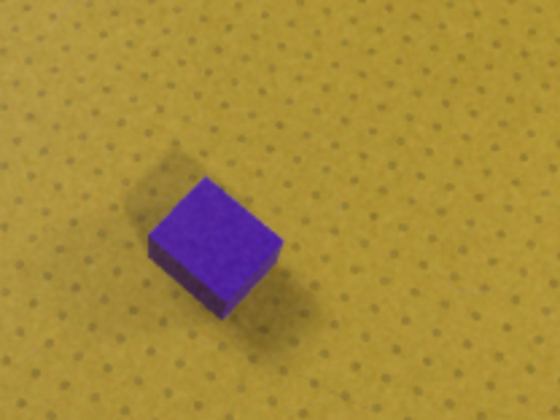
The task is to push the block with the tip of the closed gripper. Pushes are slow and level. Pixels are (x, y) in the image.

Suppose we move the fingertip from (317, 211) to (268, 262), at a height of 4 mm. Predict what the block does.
It slides, and turns clockwise by about 15° (seen from above).
